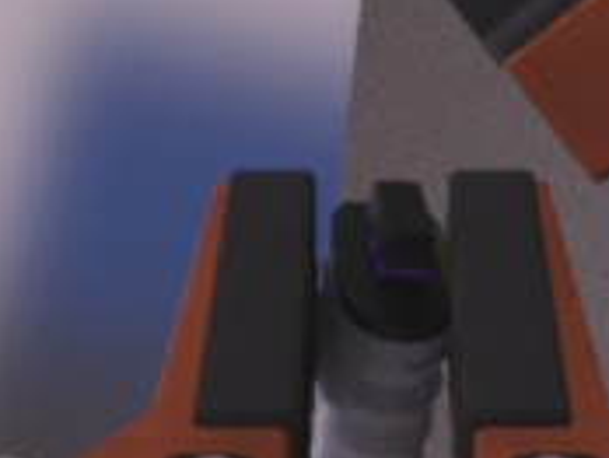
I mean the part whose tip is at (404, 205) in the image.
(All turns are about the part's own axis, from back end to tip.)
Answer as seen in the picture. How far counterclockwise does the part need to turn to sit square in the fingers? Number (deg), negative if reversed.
-9
